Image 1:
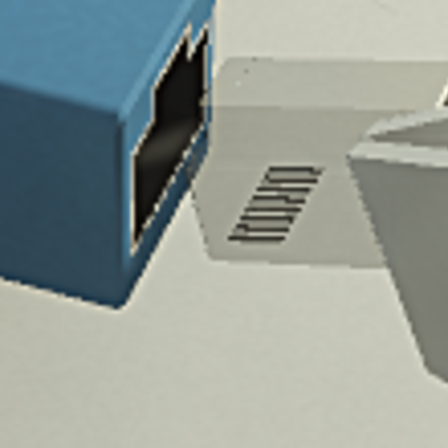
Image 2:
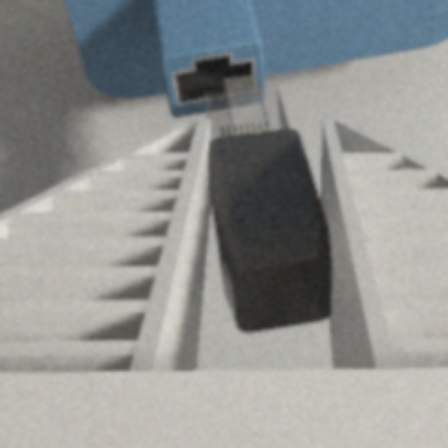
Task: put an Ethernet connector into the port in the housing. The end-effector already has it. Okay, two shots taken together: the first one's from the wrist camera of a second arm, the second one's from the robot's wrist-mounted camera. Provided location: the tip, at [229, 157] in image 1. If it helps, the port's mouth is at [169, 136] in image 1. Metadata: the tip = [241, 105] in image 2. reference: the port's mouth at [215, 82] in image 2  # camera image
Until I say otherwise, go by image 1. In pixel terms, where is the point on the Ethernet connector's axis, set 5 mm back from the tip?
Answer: [307, 160]
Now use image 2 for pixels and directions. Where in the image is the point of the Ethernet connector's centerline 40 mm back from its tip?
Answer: [282, 290]
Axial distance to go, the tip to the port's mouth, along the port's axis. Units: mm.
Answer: 3 mm
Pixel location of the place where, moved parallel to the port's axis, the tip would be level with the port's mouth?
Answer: [239, 93]
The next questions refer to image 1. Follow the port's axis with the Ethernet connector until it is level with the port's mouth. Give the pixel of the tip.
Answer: [189, 147]
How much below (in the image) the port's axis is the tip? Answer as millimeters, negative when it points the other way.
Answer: 0
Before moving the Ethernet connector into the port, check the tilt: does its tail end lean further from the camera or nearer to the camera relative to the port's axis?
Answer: nearer
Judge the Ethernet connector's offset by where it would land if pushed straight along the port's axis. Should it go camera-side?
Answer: Yes.
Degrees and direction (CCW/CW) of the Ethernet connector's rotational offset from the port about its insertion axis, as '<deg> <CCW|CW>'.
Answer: 3.1 CW
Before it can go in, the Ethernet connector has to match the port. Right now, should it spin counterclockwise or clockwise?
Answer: counterclockwise
